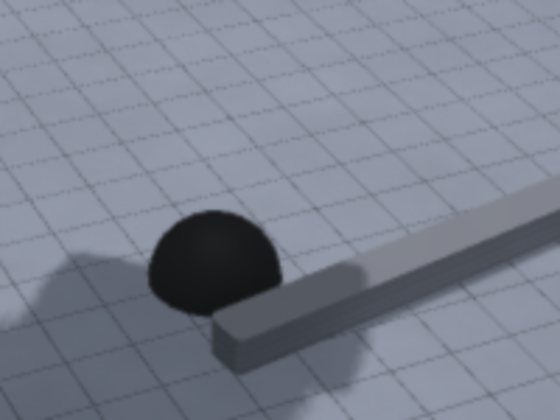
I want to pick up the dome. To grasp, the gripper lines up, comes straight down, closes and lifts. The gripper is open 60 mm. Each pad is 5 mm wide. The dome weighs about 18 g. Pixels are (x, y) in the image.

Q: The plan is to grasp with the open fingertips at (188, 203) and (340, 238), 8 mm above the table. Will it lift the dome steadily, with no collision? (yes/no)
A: no
